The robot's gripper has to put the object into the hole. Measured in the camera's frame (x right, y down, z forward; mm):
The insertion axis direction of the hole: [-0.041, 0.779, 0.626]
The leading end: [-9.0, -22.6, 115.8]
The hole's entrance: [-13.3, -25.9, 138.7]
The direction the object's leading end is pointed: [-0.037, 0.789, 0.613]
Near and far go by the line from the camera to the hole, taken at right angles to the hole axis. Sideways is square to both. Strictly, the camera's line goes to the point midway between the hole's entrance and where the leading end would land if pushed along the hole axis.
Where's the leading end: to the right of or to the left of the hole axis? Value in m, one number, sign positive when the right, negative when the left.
+0.0023

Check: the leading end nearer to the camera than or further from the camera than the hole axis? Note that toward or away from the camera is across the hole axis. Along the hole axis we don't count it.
nearer

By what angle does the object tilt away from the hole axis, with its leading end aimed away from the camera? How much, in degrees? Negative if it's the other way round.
-1
